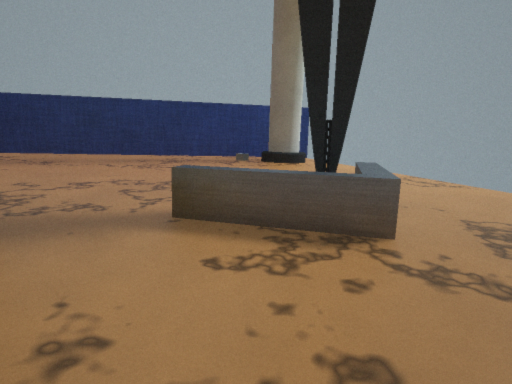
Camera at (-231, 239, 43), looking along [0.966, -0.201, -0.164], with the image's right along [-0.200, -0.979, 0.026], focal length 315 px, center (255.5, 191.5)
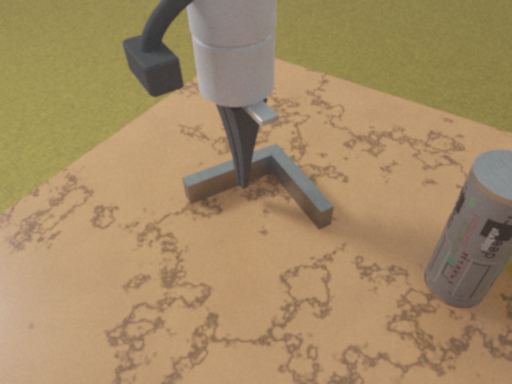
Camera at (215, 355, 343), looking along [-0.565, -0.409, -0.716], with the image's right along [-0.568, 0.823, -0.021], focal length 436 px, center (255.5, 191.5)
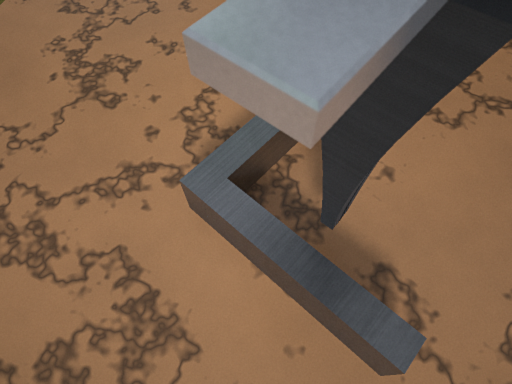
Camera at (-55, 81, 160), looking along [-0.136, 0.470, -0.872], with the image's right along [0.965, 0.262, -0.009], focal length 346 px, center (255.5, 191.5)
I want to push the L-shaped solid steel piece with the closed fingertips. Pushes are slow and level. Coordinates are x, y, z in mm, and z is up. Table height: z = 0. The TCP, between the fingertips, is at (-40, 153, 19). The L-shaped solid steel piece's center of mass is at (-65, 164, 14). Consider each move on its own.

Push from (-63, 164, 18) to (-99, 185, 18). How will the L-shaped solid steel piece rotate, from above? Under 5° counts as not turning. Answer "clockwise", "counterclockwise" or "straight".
straight

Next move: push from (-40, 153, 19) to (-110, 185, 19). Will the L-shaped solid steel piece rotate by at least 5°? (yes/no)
no

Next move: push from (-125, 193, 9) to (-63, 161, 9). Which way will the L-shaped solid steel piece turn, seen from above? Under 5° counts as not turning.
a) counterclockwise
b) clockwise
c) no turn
c

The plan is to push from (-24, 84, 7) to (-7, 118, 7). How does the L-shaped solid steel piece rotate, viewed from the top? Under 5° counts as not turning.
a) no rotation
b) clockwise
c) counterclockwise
c

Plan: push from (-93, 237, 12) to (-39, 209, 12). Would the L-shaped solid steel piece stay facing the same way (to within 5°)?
No

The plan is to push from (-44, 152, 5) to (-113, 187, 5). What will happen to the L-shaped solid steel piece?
It slides along with almost no turn.

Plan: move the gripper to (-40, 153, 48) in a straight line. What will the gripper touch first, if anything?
Nothing

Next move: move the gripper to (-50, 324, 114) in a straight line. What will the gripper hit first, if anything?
Nothing

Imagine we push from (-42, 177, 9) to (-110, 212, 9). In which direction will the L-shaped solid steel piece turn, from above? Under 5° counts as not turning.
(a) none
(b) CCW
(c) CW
b

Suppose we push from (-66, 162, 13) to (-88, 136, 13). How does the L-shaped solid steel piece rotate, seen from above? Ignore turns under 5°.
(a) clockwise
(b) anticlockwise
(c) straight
c

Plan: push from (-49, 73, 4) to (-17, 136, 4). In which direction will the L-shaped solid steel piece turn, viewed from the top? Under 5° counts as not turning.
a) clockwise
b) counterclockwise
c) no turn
b

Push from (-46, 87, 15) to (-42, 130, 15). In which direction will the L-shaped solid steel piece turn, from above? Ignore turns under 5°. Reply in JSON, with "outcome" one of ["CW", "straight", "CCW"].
{"outcome": "CCW"}

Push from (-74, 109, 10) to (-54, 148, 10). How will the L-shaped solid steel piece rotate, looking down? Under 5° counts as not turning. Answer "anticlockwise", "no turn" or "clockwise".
anticlockwise

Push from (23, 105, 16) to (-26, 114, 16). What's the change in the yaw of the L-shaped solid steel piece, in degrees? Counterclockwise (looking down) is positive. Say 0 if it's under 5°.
-9

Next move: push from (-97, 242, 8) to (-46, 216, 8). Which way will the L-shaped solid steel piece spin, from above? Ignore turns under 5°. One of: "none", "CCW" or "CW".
CW

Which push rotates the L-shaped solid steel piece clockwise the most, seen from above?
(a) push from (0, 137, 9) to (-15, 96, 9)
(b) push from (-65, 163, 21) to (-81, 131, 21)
(a)
